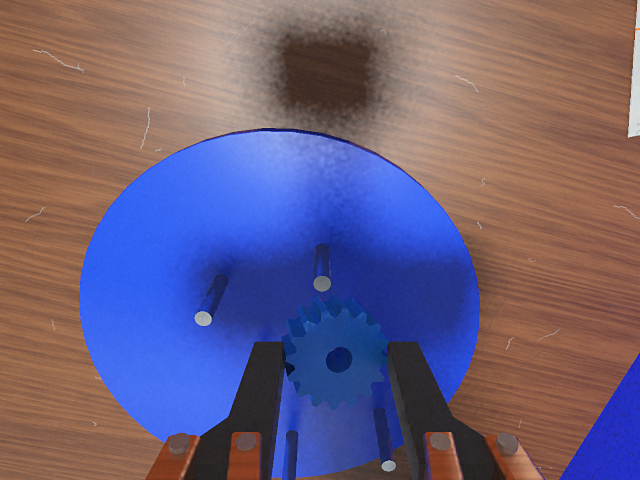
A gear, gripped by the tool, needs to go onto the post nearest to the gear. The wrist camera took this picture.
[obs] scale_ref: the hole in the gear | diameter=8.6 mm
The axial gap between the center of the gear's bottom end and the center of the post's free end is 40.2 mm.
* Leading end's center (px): (328, 340)
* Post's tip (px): (322, 283)
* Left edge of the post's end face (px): (313, 283)
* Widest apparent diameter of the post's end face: 17 px
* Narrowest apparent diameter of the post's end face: 16 px
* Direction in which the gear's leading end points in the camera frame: [-0.19, -0.16, 0.97]
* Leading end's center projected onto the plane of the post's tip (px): (326, 287)
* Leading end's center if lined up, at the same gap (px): (322, 336)
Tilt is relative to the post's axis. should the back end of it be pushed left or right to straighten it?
left
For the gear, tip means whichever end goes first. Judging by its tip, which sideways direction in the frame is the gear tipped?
Left
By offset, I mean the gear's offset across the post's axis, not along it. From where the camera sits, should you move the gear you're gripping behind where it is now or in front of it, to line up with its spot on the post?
In front
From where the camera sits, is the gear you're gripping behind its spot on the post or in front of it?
Behind
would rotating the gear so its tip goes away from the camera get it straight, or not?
no
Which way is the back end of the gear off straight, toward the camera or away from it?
Toward the camera, by 12°.
